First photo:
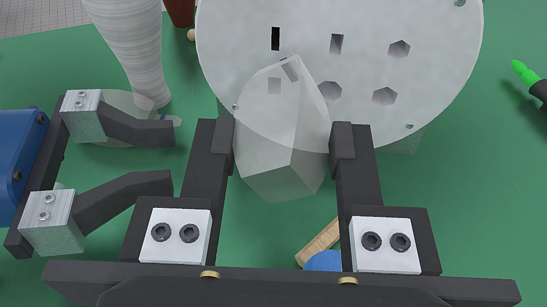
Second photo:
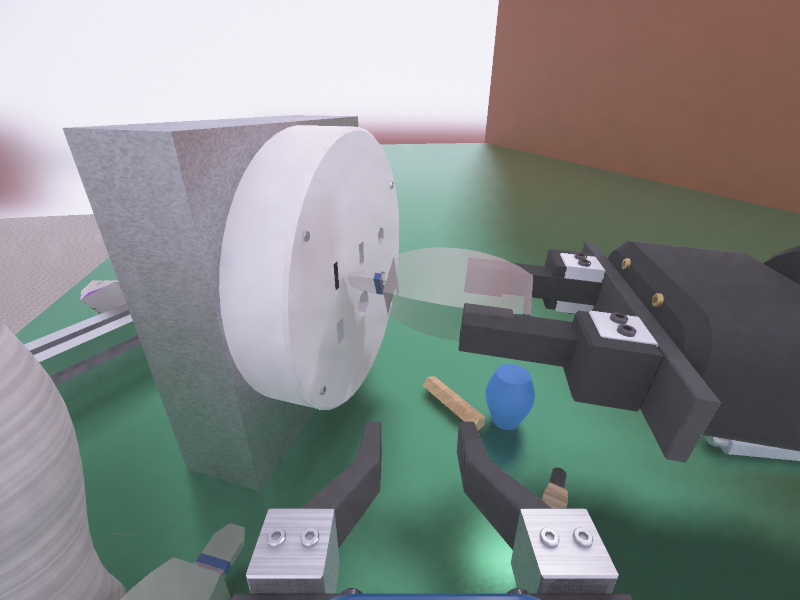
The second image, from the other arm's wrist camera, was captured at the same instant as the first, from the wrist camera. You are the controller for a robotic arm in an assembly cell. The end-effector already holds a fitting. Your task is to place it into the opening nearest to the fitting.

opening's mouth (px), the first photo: [275, 39]
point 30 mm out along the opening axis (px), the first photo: [265, 76]

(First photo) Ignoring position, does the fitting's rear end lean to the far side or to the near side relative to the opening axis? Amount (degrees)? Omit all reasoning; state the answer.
far side, 2°

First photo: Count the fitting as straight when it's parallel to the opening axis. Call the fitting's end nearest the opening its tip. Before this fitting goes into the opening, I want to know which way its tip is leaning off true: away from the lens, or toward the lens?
Toward the lens

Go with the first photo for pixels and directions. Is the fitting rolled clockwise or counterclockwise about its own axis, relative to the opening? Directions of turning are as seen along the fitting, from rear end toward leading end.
counterclockwise
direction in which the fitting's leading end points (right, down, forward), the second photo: [-0.97, -0.16, 0.18]

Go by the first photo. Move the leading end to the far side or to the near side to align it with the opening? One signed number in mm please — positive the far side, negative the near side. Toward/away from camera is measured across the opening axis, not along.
-3.3

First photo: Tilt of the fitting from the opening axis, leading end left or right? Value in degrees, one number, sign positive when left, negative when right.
+4

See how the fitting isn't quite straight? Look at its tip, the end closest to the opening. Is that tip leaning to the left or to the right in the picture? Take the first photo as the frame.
Left
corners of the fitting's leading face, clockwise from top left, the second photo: [348, 273], [350, 281], [349, 285], [347, 276]
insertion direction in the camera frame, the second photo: [-0.96, -0.14, 0.25]
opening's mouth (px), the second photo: [336, 276]
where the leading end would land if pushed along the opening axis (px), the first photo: [291, 49]
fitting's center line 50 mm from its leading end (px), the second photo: [457, 296]
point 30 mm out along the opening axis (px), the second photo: [402, 284]

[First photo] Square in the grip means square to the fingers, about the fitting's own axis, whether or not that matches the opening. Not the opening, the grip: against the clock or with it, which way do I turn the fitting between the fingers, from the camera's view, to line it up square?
with

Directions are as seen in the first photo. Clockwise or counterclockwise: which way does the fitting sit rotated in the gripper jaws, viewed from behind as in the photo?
Counterclockwise
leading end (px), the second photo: [349, 279]
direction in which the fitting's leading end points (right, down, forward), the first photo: [0.09, -0.78, 0.62]

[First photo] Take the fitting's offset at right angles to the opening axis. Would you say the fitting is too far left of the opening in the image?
No
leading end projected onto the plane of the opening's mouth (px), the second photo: [344, 278]

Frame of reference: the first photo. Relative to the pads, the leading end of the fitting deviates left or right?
right
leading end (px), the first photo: [291, 51]
